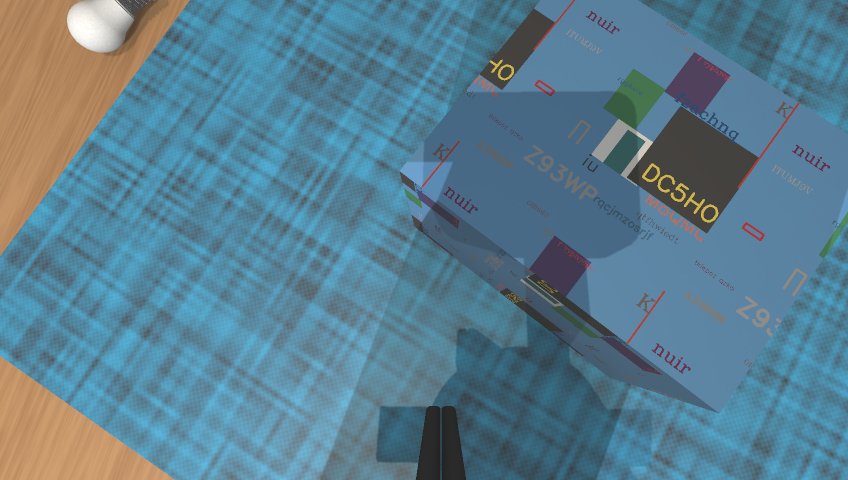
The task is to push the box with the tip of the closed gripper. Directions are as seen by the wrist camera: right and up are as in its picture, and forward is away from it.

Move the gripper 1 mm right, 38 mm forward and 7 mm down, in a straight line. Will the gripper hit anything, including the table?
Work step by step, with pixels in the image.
Path of the gripper's tip: [440, 423] to [440, 400]
Height above the table: 69 mm to 30 mm
Nothing is in the way.
Answer: No

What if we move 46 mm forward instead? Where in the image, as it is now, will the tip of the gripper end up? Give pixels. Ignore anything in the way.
[436, 374]
